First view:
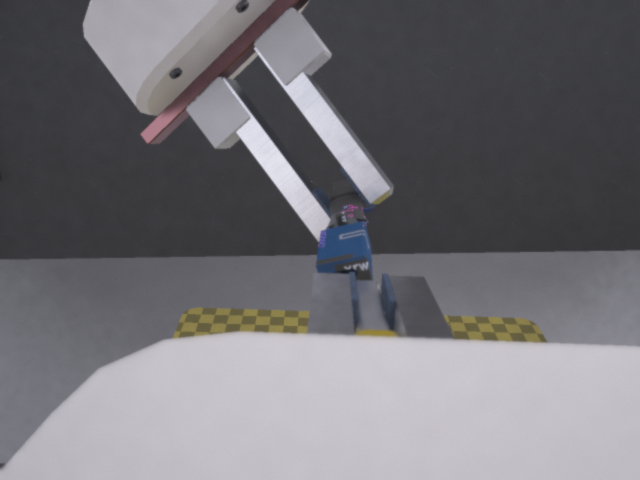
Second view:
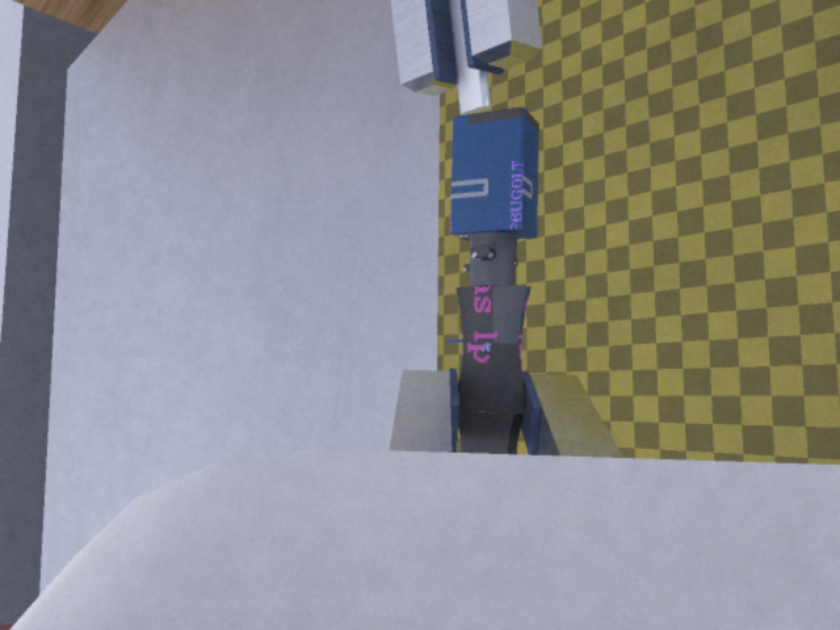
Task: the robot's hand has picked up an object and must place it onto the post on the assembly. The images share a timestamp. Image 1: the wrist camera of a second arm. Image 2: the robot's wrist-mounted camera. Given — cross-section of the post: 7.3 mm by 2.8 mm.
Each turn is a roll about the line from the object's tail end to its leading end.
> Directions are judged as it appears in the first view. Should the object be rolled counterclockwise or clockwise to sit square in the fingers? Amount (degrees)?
counterclockwise, 25°

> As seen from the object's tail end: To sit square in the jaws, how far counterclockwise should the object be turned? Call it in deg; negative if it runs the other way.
-25

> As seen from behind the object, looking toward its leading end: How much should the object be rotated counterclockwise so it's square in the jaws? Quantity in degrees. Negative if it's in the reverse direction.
-25
